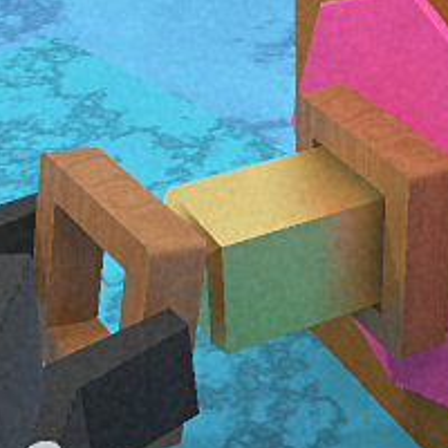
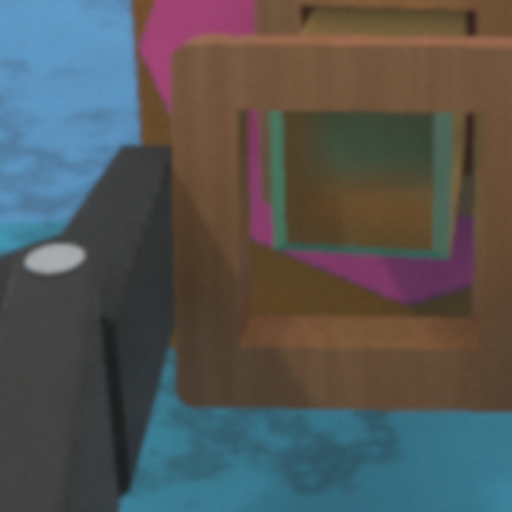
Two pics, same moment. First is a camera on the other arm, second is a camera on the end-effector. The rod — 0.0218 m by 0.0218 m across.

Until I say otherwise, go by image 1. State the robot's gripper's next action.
Swing the grasped piece's rear end 5 deg down in the image and 11 deg away from the camera, pivoting on its leading end. Move the grasped piece 2 mm away from the camera. Then guide it straight on.
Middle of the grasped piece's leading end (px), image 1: x=137, y=291
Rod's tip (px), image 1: x=186, y=273
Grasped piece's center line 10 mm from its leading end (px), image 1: x=82, y=302
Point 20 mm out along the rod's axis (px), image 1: x=75, y=307
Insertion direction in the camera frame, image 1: [0.88, -0.26, 0.39]
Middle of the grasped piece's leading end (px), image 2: x=361, y=208
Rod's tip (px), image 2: x=358, y=178
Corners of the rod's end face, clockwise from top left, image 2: x=281, y=104, x=434, y=110, x=432, y=250, x=285, y=243
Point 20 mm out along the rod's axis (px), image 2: x=332, y=255
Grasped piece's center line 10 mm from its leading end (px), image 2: x=359, y=231
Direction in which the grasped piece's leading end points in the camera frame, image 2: [0.02, -0.14, 0.99]
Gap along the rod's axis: 10 mm
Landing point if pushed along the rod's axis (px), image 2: x=372, y=174
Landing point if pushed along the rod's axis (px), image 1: x=190, y=275
